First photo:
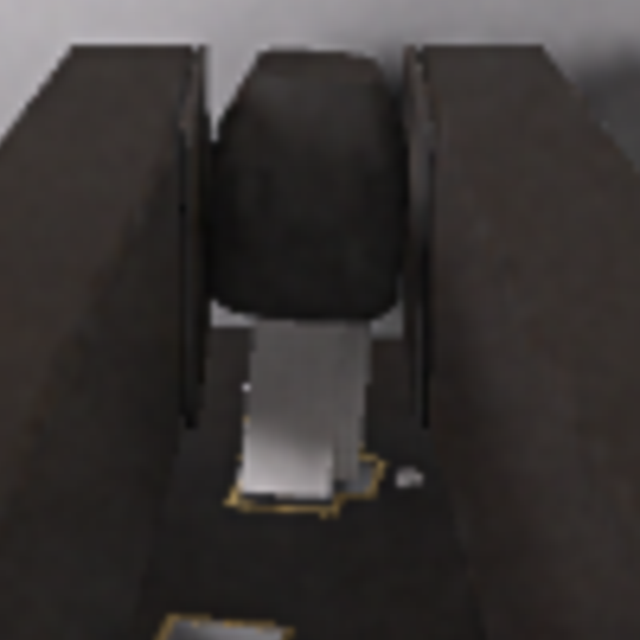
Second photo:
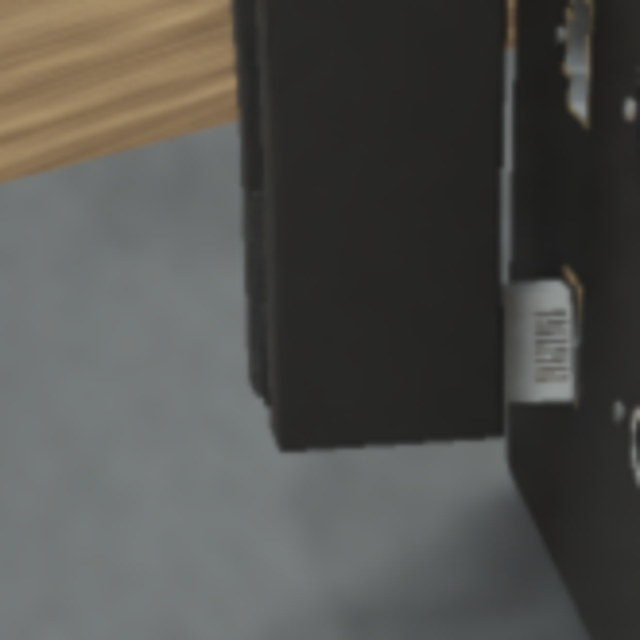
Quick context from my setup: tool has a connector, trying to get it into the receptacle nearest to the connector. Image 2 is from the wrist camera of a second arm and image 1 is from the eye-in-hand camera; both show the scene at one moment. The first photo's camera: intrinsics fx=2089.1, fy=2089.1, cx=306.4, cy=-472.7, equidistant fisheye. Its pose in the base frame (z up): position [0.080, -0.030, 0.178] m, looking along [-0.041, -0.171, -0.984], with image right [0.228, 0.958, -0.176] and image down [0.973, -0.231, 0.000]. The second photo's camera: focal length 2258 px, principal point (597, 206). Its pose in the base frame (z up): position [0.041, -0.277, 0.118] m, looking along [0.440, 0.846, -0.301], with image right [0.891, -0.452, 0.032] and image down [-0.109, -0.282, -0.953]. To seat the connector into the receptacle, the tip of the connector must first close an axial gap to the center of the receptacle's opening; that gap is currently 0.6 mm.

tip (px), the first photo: (284, 465)
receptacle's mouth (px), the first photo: (297, 472)
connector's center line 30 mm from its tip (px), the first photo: (315, 99)
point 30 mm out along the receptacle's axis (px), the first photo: (297, 108)
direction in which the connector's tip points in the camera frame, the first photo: [-0.08, 1.00, -0.02]
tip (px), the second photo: (568, 339)
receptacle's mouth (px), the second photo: (571, 335)
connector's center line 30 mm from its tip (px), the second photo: (286, 355)
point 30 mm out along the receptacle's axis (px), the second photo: (292, 350)
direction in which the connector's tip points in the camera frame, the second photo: [0.99, -0.05, 0.15]
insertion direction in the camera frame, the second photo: [0.97, -0.04, 0.23]
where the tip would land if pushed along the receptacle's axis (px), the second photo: (573, 338)
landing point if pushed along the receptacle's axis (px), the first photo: (284, 471)
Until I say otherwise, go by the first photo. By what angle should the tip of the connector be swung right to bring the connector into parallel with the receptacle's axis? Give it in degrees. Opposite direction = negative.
5
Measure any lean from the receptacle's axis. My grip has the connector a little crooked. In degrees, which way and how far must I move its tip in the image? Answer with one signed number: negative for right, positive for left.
-5°
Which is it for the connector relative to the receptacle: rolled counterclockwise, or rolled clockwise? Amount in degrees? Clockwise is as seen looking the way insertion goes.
counterclockwise, 10 degrees
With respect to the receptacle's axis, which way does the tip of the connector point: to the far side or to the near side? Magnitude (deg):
near side, 1 degree
